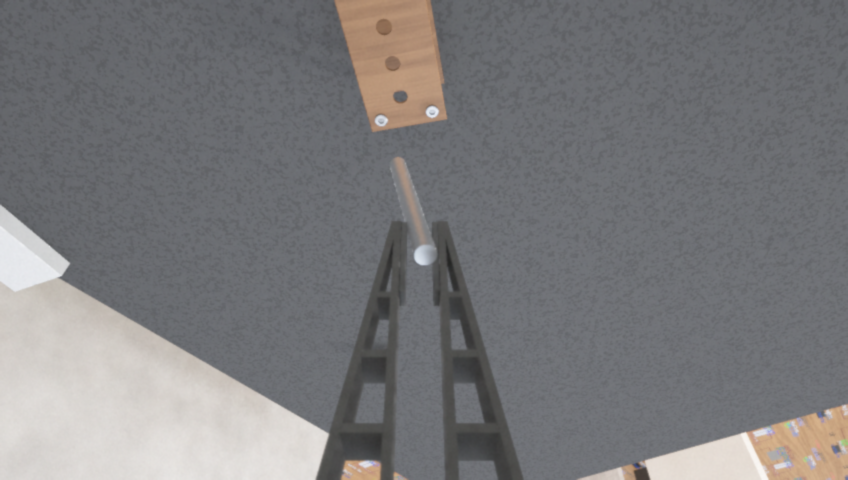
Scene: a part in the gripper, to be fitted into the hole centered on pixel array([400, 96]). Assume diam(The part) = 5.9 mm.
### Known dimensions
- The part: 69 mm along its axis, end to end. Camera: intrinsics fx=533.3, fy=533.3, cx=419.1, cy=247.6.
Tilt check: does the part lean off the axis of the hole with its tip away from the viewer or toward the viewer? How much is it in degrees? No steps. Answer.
Away, 15°
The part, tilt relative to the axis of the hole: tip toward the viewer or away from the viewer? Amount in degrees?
Away, 15°
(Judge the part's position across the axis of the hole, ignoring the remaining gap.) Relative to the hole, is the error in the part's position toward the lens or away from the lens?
Away from the lens
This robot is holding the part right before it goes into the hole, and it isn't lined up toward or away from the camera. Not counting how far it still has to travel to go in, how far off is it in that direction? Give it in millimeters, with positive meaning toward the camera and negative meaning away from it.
-6.3 mm
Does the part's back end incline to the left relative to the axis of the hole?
No
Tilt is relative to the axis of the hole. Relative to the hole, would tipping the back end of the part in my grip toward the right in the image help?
No
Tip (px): [397, 164]
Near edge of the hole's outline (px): [400, 89]
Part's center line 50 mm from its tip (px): [416, 223]
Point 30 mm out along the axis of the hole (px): [398, 135]
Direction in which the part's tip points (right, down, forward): [-0.14, -0.47, 0.87]
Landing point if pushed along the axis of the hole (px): [400, 110]
